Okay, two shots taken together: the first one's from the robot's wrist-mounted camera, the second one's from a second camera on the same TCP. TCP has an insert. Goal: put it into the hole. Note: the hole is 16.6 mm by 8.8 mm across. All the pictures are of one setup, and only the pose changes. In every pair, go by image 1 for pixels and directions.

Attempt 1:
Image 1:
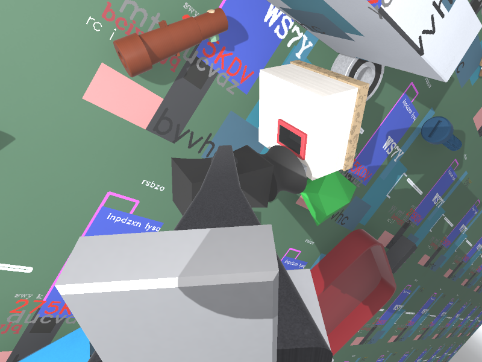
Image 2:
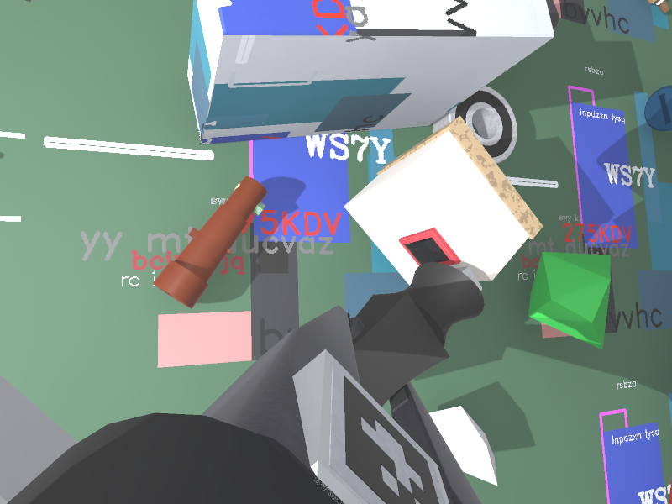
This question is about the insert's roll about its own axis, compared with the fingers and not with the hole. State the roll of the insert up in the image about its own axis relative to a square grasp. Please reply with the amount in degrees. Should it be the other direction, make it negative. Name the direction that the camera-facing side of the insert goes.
0
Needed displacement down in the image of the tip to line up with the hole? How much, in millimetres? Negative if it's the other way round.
-13.8
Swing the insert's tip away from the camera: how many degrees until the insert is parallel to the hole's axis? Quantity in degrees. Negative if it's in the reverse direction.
-4
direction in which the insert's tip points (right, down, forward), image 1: [0.86, -0.20, 0.48]

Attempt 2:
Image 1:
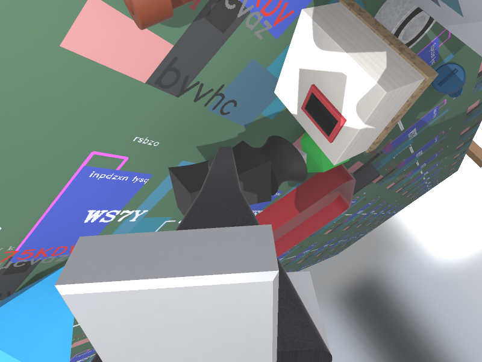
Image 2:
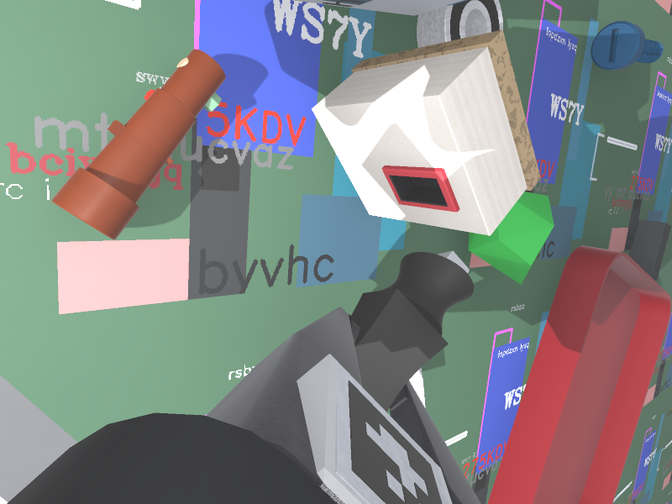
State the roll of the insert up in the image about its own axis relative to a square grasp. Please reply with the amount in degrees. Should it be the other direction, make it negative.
0
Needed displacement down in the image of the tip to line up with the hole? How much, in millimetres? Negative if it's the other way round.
-12.4
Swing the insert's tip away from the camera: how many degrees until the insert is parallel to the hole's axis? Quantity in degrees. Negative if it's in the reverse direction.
0
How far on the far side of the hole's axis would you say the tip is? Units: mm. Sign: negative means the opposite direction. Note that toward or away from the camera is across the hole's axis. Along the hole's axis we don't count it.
26.4
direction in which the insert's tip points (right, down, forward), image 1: [0.84, -0.36, 0.41]
